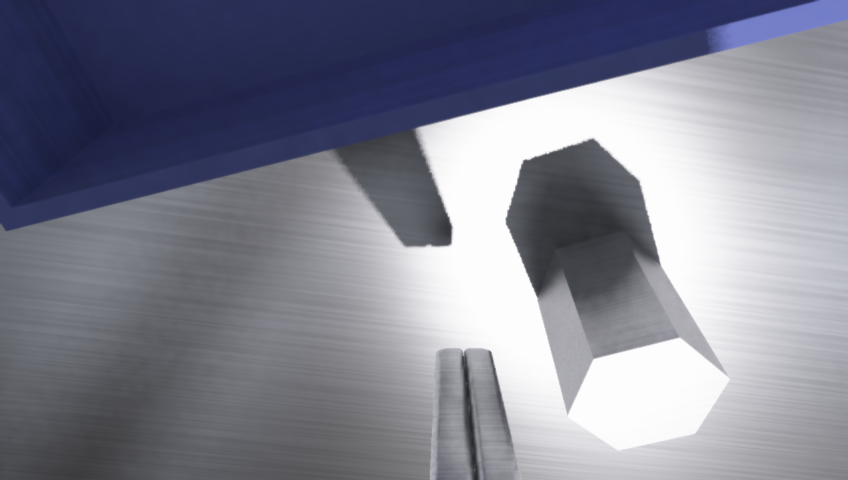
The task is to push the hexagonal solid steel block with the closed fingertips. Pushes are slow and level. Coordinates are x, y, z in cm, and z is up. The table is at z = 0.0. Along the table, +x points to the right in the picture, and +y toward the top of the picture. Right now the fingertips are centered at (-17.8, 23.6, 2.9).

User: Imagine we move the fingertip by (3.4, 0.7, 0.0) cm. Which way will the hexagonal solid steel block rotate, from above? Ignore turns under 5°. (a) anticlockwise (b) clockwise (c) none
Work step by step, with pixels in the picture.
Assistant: The push goes from (463, 357) to (602, 336).
In the picture, it goes mostly right.
The center of mass is at (619, 334). Projected to the push's height, it's at (627, 352).
The push's line passes above the center of mass.
Pushing right, above the center of mass, turns it clockwise.
Answer: b

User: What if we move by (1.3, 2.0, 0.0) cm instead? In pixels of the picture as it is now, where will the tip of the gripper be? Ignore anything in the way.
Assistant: (522, 293)
